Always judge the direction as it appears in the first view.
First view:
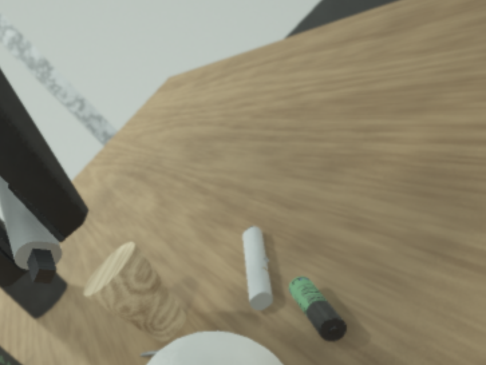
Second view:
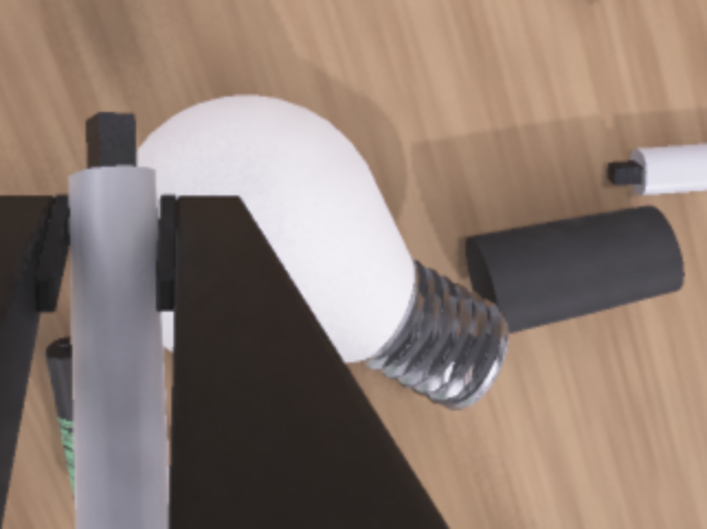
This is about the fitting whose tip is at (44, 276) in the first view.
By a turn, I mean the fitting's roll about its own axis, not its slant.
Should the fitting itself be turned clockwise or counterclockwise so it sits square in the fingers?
clockwise
